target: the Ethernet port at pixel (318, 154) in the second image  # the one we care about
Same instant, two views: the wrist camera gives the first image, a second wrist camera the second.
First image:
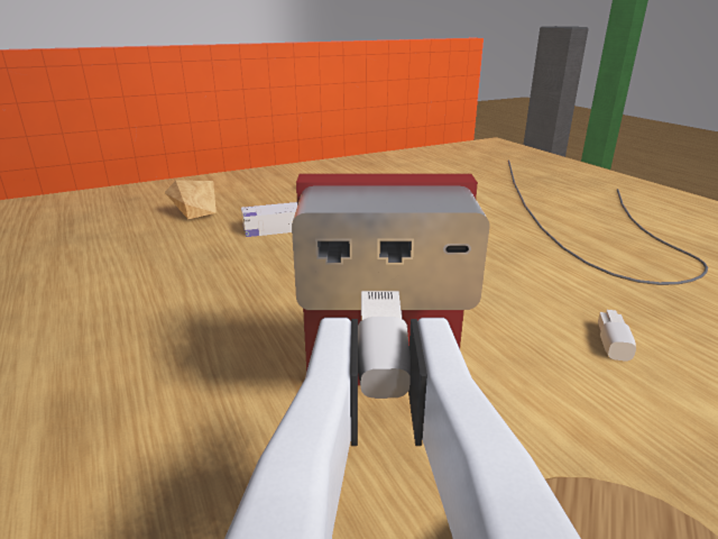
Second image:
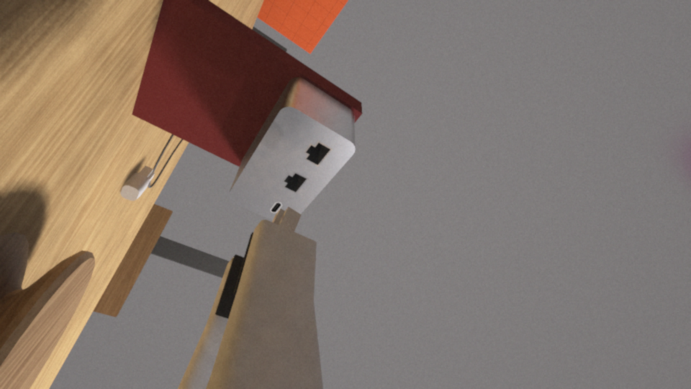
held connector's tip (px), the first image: [379, 299]
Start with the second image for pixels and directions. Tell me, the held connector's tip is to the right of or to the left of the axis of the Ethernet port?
left
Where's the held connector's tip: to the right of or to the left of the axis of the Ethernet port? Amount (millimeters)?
9.0 mm left
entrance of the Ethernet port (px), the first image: [333, 249]
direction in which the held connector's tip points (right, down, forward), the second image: [0.16, -0.60, 0.78]
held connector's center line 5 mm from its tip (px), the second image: [285, 225]
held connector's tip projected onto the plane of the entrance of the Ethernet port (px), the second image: [297, 172]
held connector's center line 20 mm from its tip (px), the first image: [382, 344]
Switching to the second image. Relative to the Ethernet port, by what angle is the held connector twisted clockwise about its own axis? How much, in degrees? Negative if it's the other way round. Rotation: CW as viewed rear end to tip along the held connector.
0.0
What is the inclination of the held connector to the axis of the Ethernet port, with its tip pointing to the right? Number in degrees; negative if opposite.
9.6
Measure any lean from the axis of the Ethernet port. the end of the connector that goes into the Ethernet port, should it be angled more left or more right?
left
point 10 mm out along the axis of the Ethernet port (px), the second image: [316, 166]
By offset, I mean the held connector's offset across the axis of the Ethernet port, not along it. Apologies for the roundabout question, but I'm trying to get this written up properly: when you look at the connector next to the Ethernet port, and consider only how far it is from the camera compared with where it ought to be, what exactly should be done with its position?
Move it closer to the camera
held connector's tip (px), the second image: [288, 217]
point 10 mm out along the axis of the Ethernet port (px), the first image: [332, 260]
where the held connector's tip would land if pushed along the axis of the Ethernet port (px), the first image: [376, 256]
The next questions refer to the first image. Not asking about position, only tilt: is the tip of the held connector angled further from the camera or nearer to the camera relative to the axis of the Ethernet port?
nearer
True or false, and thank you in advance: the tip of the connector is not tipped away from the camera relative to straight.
True
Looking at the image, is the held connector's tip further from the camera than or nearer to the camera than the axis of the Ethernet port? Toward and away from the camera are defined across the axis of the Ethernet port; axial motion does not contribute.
further
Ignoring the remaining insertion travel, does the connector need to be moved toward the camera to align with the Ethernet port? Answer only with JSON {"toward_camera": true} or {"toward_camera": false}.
{"toward_camera": true}
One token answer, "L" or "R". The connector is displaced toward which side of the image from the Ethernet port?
R
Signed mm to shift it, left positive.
16.0 mm
